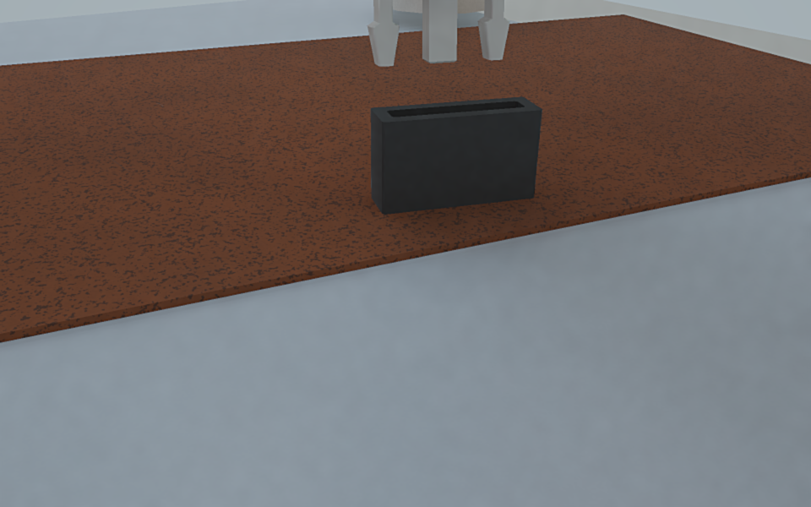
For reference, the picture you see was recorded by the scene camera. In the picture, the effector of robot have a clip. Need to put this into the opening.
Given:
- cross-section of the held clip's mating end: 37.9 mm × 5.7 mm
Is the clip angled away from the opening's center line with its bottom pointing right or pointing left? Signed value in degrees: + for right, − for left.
1
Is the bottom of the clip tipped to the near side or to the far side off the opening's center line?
near side
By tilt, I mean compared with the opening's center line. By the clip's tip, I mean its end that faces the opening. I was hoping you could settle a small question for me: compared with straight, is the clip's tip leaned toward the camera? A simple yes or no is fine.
Yes
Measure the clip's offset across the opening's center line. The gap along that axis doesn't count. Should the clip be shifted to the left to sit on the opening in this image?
No
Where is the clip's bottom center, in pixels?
[439, 61]
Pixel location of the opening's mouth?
[456, 108]
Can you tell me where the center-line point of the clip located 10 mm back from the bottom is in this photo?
[439, 22]
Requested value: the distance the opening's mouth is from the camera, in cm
22.2 cm
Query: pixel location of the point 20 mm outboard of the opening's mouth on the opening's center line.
[460, 34]
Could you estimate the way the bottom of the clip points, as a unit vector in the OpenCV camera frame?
[0.01, 0.92, 0.38]
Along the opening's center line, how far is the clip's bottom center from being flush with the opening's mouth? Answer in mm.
13.3 mm
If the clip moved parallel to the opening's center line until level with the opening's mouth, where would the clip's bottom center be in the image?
[437, 110]
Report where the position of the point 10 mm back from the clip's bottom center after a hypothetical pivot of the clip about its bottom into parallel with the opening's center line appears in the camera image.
[440, 22]
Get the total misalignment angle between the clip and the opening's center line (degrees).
5
